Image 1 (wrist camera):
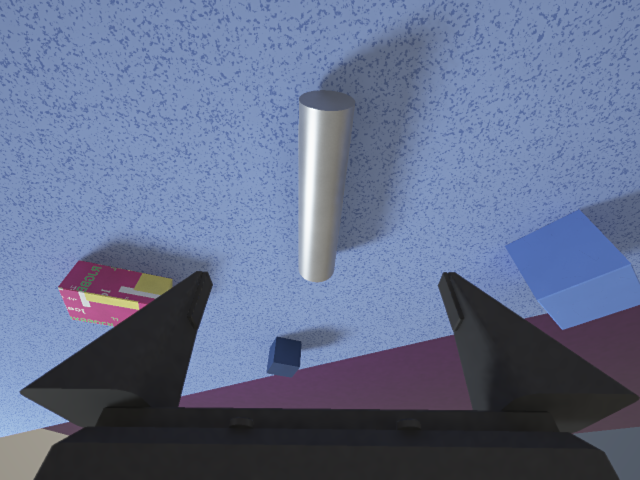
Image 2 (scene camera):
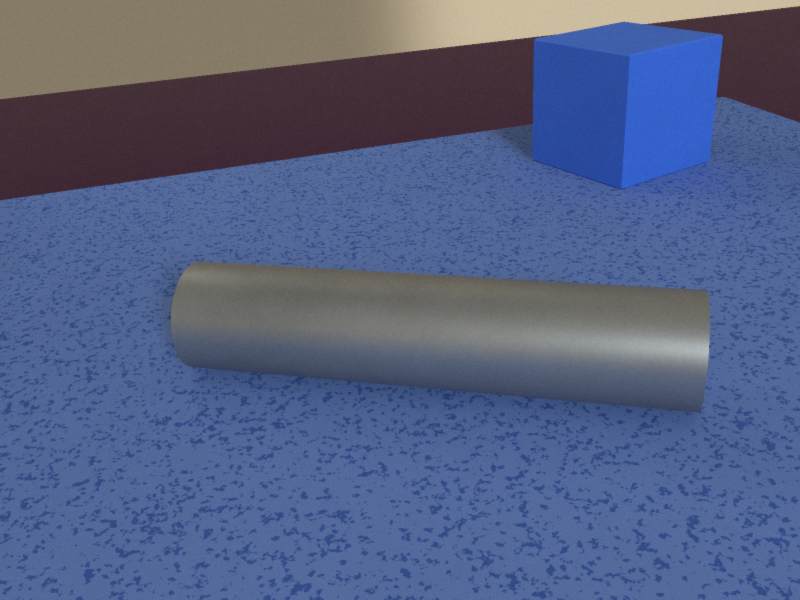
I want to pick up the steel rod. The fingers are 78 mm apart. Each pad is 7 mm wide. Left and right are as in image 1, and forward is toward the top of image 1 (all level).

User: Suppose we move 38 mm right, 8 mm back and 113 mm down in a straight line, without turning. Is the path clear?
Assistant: No
